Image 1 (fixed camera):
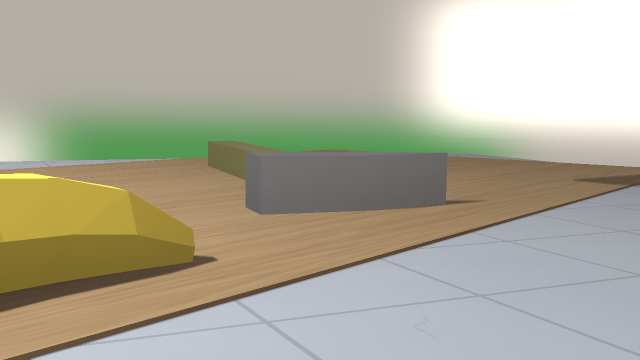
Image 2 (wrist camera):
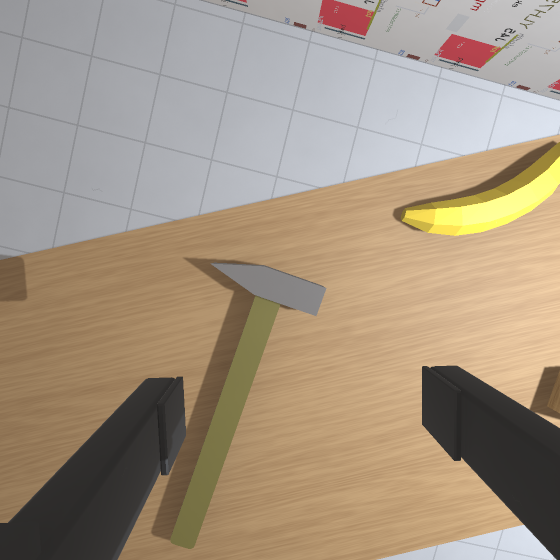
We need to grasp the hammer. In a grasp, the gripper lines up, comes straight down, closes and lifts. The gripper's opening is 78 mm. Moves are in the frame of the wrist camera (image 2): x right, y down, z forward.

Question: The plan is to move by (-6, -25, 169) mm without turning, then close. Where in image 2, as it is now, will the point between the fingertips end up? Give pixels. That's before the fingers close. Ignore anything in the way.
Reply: (282, 298)

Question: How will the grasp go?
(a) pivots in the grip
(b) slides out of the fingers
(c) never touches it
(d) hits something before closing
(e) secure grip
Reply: e
